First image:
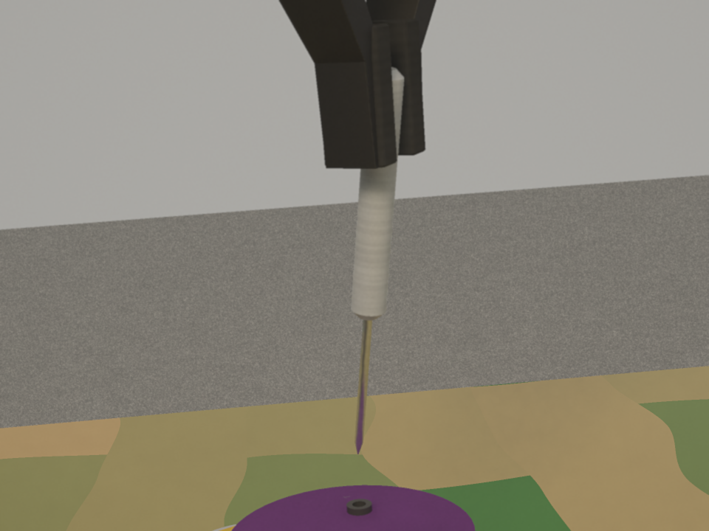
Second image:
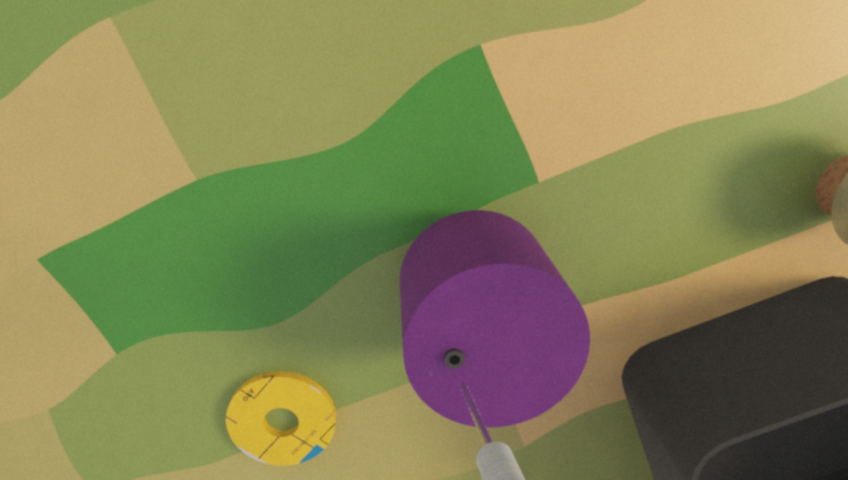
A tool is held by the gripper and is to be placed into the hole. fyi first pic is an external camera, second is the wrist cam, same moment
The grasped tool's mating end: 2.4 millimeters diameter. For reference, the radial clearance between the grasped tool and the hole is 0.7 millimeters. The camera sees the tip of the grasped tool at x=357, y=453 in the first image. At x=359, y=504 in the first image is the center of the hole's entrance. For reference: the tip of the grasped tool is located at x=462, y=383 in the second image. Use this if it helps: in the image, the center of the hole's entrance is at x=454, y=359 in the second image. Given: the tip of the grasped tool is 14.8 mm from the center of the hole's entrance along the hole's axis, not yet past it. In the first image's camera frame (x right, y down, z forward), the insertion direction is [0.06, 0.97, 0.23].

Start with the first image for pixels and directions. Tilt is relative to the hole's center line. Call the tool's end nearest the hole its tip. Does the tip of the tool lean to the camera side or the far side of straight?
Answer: It leans to the far side, by 6°.
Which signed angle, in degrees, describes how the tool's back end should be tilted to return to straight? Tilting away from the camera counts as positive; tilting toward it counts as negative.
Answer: +6°
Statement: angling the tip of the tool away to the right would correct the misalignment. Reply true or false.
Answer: true
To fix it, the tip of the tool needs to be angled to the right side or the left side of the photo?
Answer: It needs to be angled to the right side.
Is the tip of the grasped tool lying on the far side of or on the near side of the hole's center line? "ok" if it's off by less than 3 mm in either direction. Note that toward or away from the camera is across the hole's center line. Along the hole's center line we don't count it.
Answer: ok
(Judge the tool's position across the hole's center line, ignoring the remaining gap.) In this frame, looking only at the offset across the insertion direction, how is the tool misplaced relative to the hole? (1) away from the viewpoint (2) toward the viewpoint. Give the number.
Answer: 2
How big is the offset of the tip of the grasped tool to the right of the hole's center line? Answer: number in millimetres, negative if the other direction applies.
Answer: +0.6
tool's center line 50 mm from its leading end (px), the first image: x=370, y=278
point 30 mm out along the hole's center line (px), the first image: x=352, y=398
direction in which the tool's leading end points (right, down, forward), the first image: [-0.06, 0.94, 0.33]
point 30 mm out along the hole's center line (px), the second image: x=465, y=416
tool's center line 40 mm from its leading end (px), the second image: x=493, y=455
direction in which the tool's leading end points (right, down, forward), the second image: [-0.12, -0.20, 0.97]
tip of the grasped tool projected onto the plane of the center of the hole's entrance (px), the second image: x=457, y=357
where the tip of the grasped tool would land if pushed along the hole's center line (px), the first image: x=361, y=505
